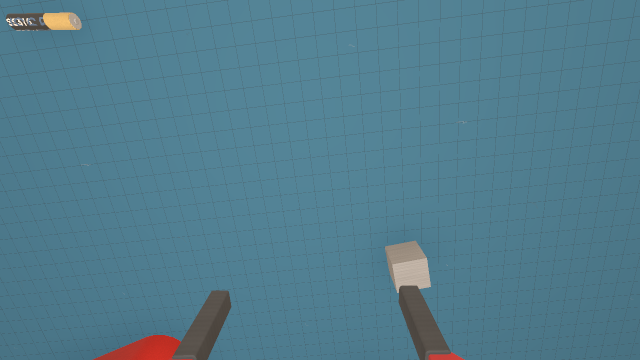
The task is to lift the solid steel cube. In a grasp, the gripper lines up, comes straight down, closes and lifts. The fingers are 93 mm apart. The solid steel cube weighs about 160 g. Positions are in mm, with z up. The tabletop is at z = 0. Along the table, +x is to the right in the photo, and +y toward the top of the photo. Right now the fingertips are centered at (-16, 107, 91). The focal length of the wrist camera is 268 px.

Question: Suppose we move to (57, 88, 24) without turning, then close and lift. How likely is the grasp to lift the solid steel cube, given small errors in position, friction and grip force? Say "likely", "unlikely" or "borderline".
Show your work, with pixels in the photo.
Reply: Open fingertips: (349, 261) and (466, 258)
Their height above the table: 24 mm
Way in: clear.
The fingers overlap it by 3 mm from their tips.
Width at the pads: 28 mm
Once gripped, the pads press on it about 5° from head-on.
Weight: about 160 g
Center of mass: (406, 265), 12 mm horizontally from the middle of where it's gripped
The pads can hold that.
Answer: likely

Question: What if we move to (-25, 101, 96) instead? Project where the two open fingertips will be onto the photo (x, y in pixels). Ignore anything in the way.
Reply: (211, 313) and (382, 309)
